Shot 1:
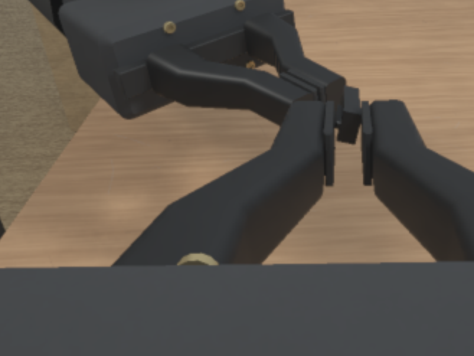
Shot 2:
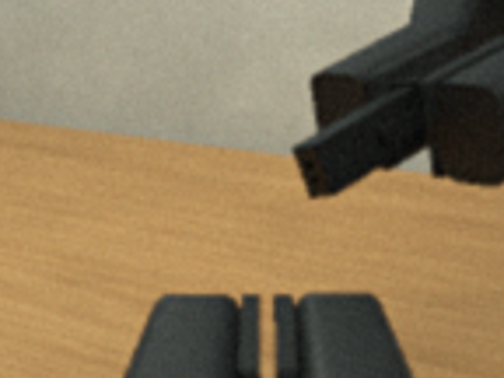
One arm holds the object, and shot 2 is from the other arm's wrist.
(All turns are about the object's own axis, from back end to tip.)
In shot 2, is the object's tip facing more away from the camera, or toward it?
Toward

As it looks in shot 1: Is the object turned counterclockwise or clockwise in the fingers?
Clockwise

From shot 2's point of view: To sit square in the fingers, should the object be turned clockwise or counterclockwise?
Clockwise
